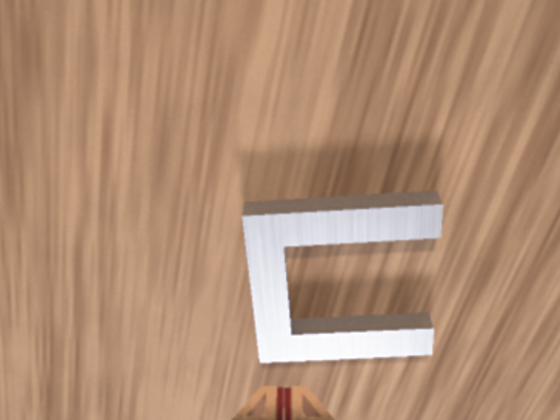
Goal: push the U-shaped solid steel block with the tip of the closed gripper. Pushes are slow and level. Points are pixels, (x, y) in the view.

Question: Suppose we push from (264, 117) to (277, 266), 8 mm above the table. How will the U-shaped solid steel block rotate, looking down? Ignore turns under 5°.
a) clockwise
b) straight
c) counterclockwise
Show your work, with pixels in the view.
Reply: In the view, it goes mostly down.
The center of mass is at (325, 283).
The push's line passes left of the center of mass.
Pushing down, left of the center of mass, turns it counterclockwise.
Answer: c
